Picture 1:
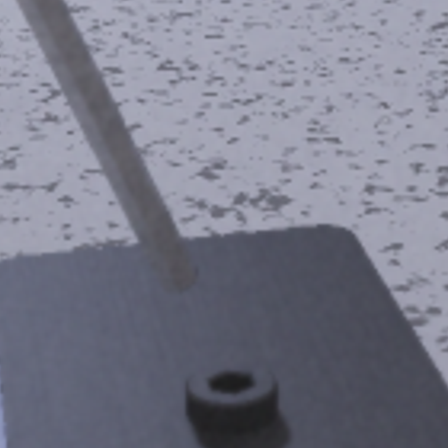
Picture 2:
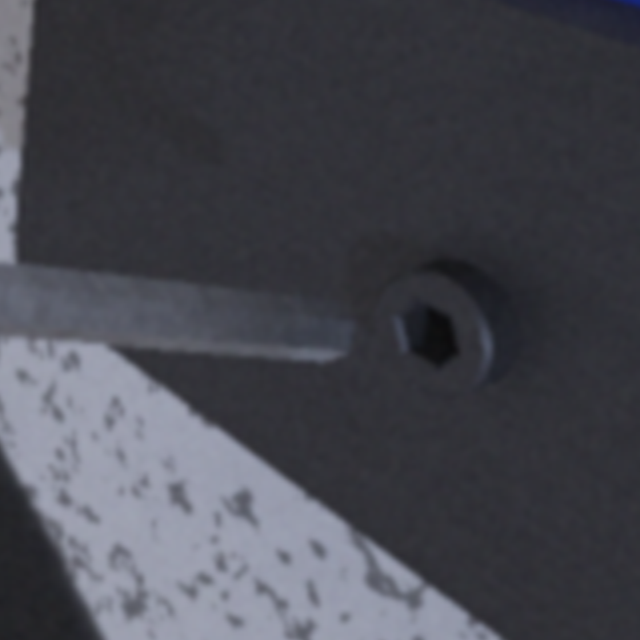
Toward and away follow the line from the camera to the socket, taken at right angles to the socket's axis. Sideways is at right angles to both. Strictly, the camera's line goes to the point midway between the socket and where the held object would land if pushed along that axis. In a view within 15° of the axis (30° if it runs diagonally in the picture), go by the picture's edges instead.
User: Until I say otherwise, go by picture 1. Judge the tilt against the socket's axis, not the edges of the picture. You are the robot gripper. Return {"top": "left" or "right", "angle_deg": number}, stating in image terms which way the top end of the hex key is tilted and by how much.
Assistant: {"top": "left", "angle_deg": 21}
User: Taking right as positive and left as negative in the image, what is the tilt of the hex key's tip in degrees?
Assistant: 21°
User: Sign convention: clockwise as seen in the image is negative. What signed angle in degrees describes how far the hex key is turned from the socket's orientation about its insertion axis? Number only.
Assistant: -13
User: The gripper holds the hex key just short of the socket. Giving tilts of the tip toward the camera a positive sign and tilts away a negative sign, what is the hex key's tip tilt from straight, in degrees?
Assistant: -5°
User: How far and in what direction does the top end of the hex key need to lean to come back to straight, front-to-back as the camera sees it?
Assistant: 5° away from the camera
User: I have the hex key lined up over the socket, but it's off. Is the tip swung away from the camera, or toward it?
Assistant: Away from the camera.
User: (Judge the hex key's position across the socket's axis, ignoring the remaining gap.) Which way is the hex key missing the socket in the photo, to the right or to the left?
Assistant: It's missing it to the left.
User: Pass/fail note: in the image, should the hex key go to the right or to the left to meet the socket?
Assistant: To the right
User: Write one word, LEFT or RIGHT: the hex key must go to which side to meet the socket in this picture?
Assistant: RIGHT
